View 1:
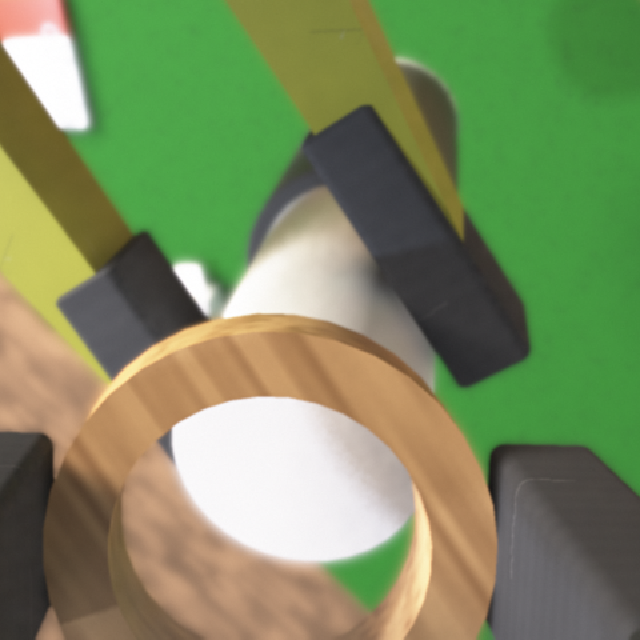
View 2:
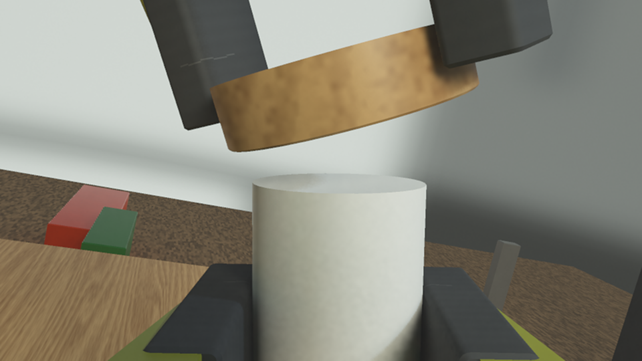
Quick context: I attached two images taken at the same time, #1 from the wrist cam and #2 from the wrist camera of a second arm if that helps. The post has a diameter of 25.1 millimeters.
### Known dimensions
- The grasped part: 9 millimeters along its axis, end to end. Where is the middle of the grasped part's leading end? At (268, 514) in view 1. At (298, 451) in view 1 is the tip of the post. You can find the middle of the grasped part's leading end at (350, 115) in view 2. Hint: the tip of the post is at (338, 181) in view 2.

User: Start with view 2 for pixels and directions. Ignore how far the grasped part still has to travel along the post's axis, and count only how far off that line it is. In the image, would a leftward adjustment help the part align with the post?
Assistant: Yes
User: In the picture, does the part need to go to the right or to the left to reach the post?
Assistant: It needs to go to the left.
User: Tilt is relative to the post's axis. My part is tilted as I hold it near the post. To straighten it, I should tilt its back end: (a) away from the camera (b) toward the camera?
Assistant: a
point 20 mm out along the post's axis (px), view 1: (262, 581)
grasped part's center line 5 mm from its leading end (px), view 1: (268, 536)
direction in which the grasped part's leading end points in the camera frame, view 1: [0.02, -0.14, 0.99]
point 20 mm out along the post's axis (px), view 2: (340, 41)
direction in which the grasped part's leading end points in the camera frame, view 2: [0.26, 0.95, 0.19]
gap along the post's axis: 9.6 mm
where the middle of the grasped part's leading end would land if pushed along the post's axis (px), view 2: (349, 182)
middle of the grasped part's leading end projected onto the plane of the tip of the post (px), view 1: (285, 458)
